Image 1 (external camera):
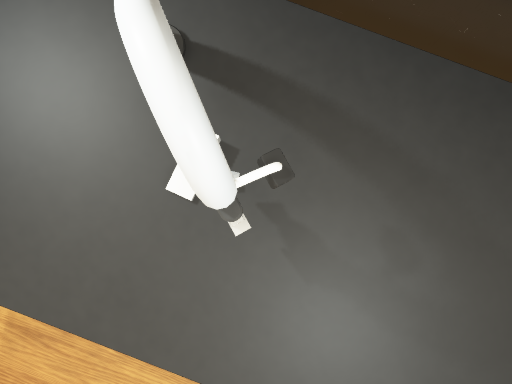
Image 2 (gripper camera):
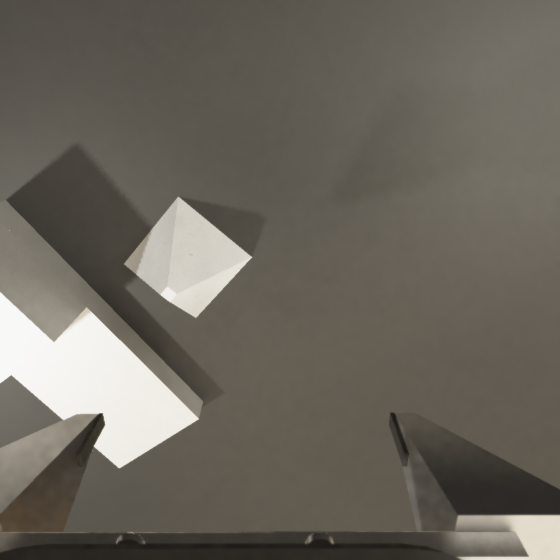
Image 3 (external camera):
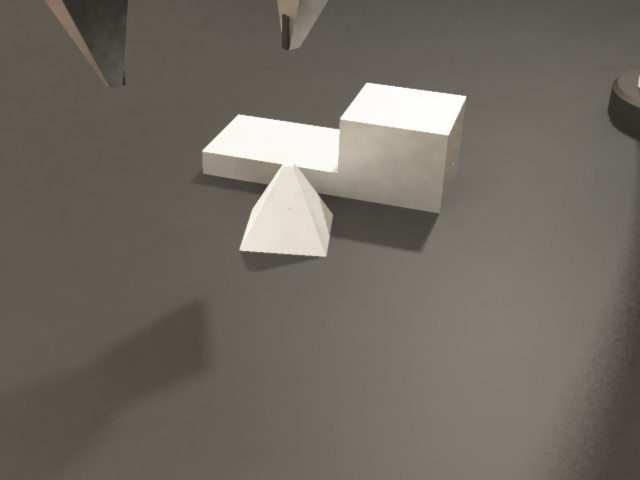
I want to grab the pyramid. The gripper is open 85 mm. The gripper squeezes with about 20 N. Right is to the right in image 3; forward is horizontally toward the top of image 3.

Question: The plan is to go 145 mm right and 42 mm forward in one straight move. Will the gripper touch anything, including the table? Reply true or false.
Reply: false
